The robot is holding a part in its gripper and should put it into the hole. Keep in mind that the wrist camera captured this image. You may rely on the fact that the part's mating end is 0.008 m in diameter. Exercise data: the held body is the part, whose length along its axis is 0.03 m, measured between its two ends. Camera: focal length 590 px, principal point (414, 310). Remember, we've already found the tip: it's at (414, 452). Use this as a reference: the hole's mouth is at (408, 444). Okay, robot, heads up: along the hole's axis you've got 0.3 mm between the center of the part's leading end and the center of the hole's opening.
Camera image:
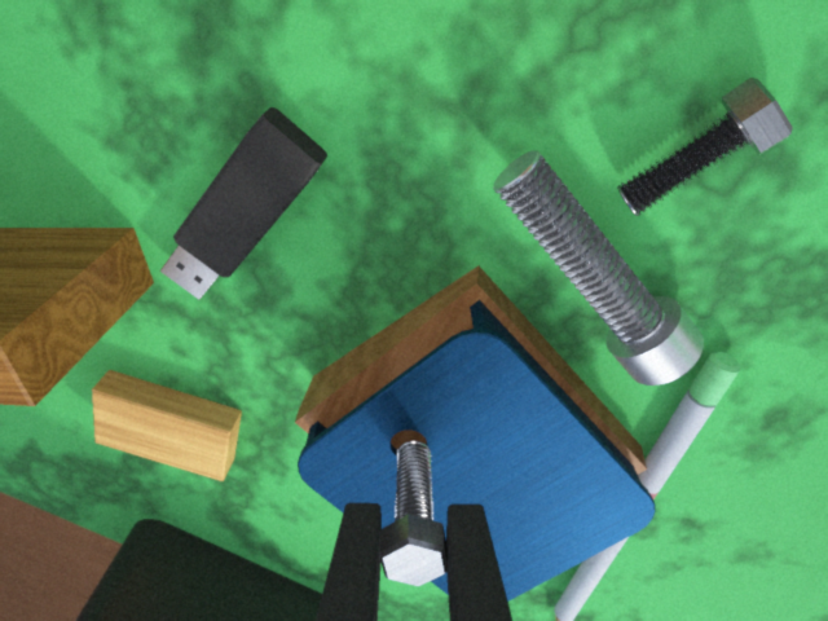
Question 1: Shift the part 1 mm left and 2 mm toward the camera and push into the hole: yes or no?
No. Swing the part's tail end 3 deg toward the camera, pivoting on its tip. Then make that move, and slide it straight in.

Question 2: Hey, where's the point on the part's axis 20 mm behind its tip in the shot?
(414, 522)

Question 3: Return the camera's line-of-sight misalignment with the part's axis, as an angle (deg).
44 deg

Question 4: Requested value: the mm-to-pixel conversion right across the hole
4.3

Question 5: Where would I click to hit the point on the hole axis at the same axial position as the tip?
(408, 445)

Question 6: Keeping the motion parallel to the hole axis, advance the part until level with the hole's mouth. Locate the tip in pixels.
(414, 451)
